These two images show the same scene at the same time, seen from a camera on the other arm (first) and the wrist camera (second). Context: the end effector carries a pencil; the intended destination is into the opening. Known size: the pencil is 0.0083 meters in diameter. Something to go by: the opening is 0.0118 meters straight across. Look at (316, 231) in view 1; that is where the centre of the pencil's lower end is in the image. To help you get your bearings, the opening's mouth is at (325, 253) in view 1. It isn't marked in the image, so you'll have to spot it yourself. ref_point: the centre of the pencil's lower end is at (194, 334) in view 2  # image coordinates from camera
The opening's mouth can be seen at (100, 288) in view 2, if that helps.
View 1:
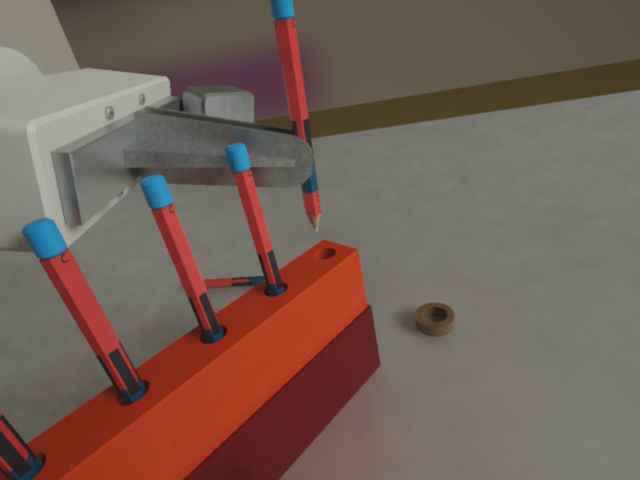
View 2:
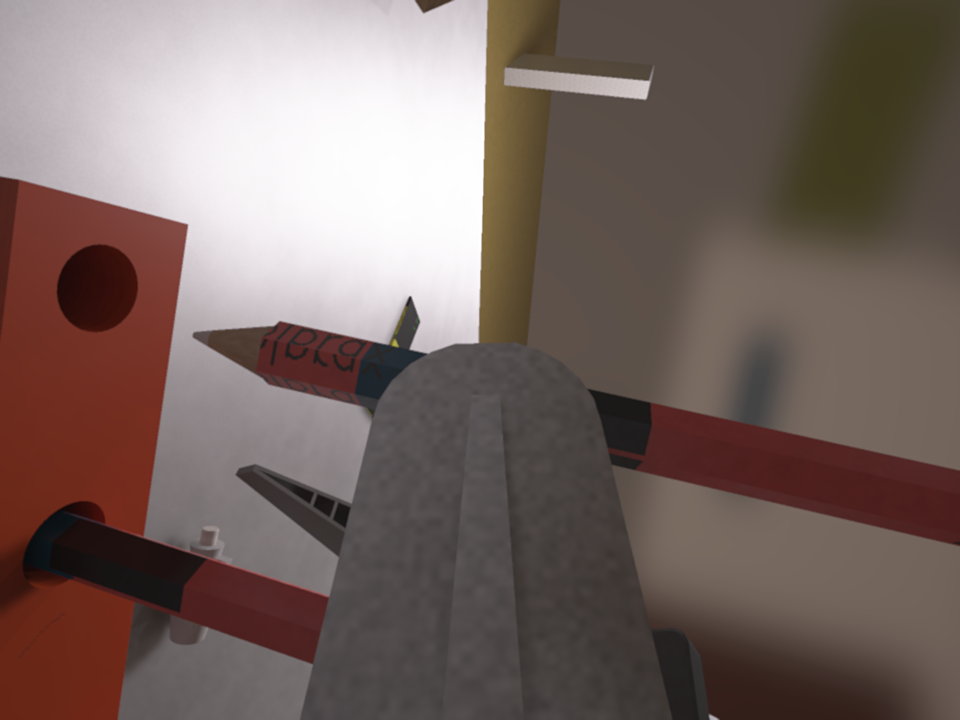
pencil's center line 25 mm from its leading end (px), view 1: (309, 187)
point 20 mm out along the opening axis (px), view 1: (318, 219)
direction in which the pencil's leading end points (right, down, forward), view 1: [0.12, 0.84, 0.53]
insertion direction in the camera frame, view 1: [0.18, 0.87, 0.46]
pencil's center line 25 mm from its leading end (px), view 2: (378, 376)
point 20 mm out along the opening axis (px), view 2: (230, 316)
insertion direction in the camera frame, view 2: [-0.96, -0.20, 0.20]
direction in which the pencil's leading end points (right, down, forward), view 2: [-0.97, -0.21, 0.11]
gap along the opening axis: 14.8 mm
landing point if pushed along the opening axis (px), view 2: (100, 313)
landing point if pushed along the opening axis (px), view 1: (321, 256)

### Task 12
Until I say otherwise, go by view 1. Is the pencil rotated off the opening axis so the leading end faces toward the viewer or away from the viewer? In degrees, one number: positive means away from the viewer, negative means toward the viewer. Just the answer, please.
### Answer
5

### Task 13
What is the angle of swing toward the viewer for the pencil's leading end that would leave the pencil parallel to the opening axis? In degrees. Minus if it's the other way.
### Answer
5

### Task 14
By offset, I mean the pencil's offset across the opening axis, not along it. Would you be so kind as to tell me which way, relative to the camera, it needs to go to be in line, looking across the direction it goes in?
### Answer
Away from the camera

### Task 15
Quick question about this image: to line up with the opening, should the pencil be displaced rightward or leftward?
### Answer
It should be displaced rightward.

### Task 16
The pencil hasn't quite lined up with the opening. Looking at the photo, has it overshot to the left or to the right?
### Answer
It has overshot to the left.

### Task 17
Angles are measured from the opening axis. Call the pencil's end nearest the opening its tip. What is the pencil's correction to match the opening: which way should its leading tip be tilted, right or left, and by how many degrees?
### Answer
Right, 3 degrees

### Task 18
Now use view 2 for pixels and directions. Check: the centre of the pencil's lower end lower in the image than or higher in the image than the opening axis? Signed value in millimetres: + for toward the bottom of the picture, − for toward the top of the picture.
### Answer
3.3

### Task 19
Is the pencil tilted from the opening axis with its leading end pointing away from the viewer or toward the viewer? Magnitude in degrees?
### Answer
6 degrees toward

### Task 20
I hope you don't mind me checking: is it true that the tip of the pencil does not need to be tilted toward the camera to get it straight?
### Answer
Yes
